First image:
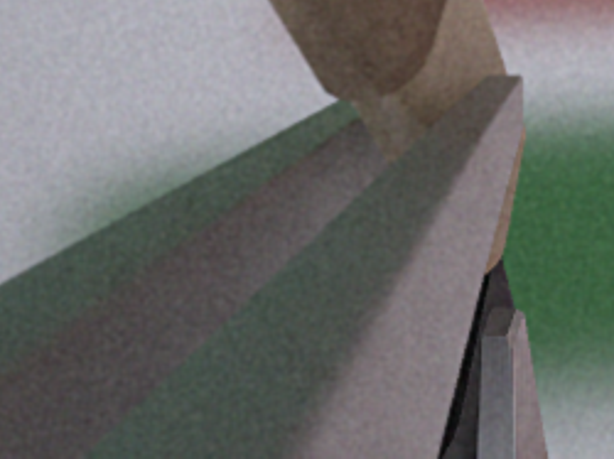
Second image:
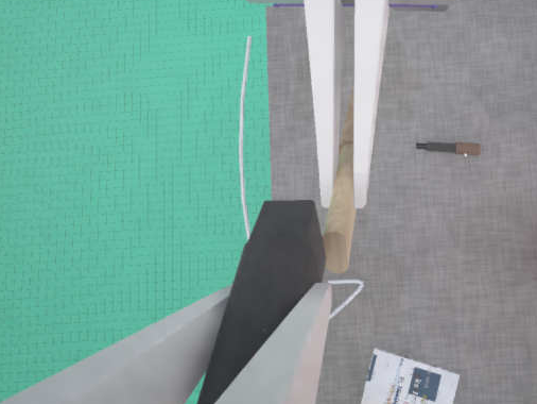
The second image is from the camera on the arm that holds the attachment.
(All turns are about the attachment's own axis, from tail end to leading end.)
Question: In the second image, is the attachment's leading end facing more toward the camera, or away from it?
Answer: Away

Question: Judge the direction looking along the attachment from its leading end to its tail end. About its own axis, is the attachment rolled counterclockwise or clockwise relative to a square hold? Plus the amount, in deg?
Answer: 0°
